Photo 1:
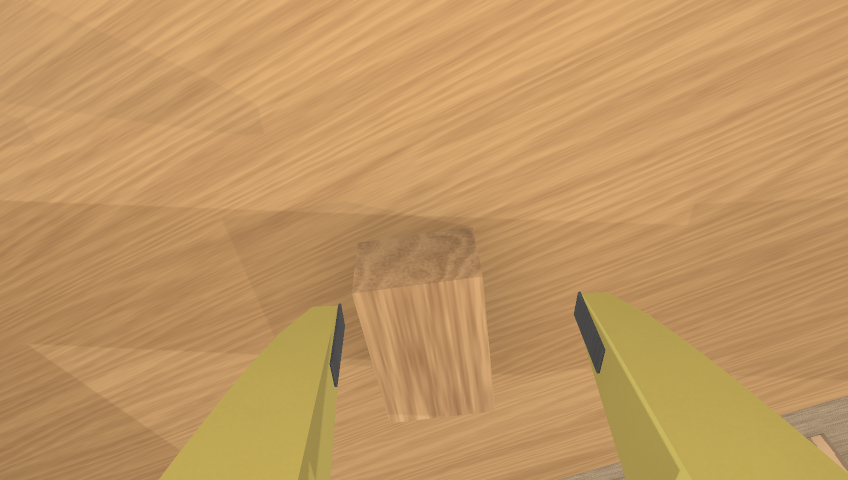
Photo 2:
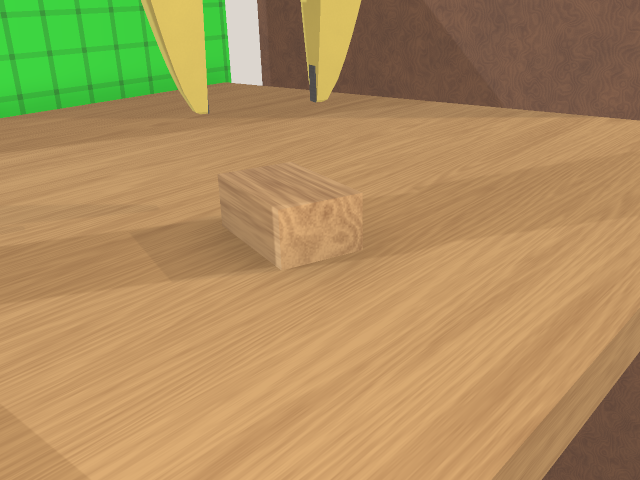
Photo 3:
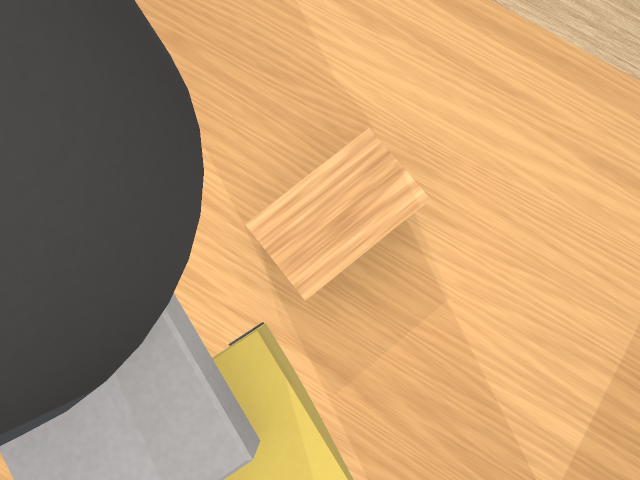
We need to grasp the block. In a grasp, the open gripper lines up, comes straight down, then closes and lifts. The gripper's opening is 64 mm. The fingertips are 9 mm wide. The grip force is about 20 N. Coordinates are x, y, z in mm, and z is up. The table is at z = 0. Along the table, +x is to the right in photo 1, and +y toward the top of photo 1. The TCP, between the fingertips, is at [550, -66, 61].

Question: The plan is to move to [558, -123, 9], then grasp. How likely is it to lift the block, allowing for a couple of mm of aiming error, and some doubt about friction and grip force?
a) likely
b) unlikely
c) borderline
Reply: b

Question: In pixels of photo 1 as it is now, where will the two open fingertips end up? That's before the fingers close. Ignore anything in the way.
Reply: [387, 325] and [539, 318]

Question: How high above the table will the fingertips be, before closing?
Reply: 9 mm
